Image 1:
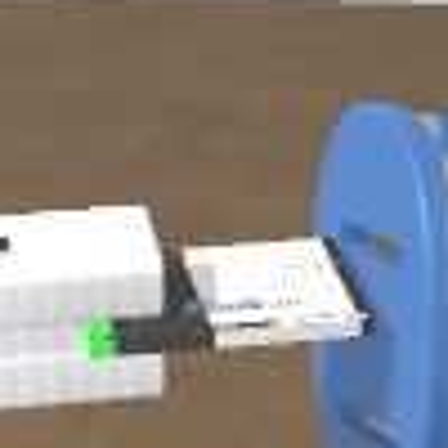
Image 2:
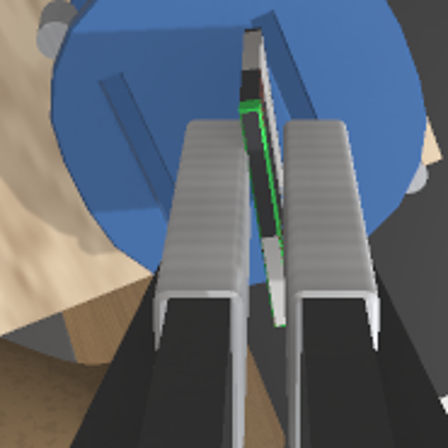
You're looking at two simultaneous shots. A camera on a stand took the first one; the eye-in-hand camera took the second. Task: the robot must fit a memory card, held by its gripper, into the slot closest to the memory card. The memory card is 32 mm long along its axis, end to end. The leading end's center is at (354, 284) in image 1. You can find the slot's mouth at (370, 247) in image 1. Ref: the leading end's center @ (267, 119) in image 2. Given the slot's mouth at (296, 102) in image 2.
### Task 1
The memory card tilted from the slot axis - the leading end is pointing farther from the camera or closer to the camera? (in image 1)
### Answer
closer

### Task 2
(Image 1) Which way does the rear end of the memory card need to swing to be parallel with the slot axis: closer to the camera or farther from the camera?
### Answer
closer

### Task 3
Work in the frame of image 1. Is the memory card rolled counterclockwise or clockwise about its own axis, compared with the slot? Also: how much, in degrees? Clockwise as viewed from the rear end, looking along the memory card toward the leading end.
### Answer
clockwise, 13°

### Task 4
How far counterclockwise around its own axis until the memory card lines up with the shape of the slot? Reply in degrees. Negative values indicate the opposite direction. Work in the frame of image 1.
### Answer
13

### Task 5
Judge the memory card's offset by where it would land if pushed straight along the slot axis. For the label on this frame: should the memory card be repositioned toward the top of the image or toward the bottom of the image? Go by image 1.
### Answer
Top

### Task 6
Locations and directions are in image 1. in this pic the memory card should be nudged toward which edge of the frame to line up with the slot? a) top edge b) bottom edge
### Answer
a

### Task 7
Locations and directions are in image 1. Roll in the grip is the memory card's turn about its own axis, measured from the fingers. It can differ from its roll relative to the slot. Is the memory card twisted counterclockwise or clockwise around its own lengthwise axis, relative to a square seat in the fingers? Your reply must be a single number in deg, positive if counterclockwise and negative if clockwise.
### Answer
8

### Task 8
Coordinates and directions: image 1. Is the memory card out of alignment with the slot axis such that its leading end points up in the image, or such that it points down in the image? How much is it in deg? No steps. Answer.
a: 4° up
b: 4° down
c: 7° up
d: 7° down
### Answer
a
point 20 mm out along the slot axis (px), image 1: (197, 251)
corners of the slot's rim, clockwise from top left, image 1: (340, 219), (402, 250), (401, 277), (339, 245)
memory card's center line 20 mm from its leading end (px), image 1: (178, 299)
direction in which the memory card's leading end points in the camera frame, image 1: [0.98, -0.06, 0.16]
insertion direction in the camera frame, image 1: [0.97, 0.01, 0.26]
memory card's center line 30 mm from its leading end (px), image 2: (267, 213)
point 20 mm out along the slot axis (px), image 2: (319, 168)
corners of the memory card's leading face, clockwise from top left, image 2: (244, 29), (261, 26), (288, 205), (272, 207)
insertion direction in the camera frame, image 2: [-0.11, -0.37, 0.92]
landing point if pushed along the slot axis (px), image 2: (265, 114)
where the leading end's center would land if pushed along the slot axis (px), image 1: (369, 284)

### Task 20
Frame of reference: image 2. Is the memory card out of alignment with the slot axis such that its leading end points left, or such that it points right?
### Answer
right

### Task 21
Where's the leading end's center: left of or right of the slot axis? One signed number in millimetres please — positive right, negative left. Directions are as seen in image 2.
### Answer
-4.2

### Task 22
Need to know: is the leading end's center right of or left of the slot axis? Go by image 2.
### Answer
left
